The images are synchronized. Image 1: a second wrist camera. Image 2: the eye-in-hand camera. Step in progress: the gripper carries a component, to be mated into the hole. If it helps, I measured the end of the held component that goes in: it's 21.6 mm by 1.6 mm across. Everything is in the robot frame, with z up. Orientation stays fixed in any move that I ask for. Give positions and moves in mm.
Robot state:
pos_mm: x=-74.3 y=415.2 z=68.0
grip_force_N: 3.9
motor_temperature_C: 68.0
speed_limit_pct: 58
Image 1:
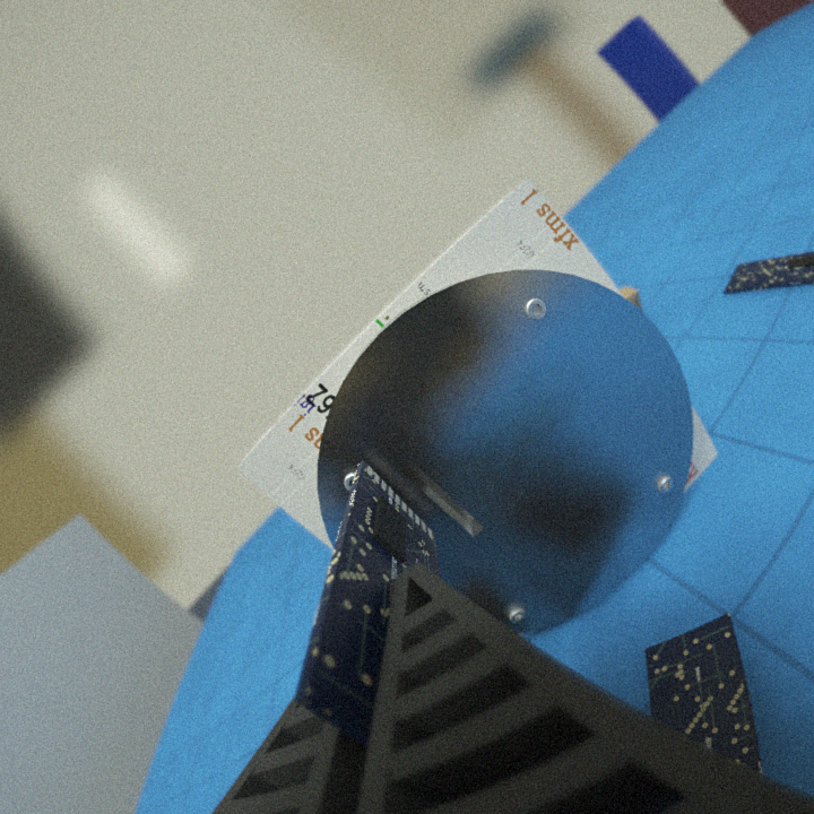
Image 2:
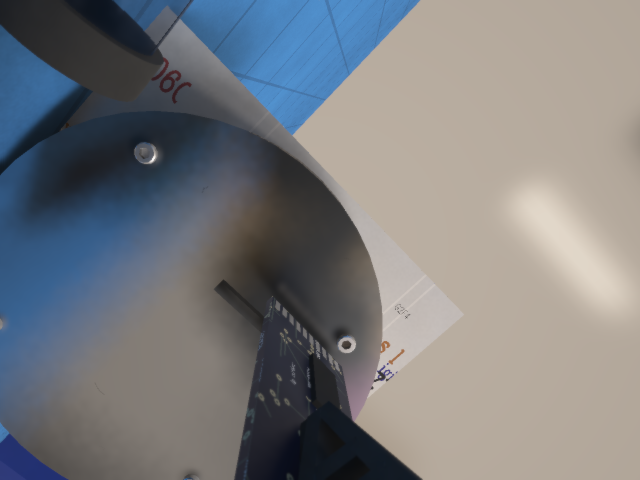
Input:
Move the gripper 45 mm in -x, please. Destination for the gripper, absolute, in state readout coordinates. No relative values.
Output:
x=-119.3 y=415.2 z=68.0
